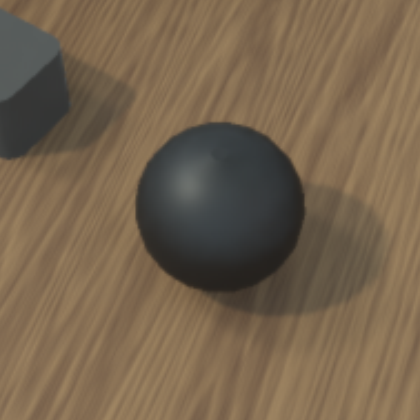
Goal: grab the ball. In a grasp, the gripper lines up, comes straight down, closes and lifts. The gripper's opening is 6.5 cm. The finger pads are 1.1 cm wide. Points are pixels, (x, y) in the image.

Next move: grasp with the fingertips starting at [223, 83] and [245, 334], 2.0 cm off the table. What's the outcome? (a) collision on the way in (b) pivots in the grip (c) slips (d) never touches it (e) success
e
